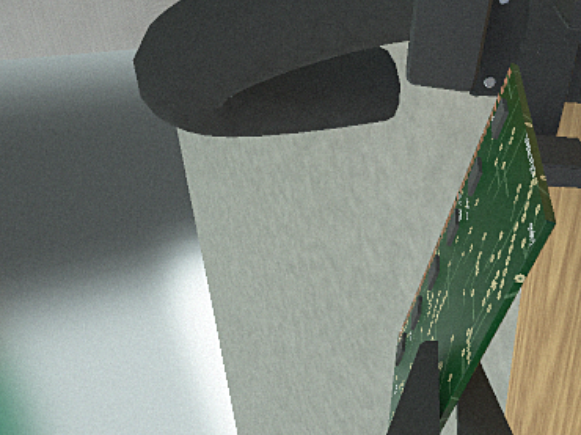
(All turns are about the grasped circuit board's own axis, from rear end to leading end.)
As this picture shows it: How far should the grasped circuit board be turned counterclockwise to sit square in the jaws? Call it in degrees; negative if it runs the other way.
18
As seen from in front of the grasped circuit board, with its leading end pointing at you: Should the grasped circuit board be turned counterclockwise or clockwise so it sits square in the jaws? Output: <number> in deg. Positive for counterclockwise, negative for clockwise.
-18
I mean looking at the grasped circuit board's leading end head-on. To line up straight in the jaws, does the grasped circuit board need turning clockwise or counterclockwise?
Clockwise
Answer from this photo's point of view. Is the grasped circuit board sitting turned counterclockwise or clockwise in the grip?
Clockwise
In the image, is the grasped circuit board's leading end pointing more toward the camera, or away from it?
Away
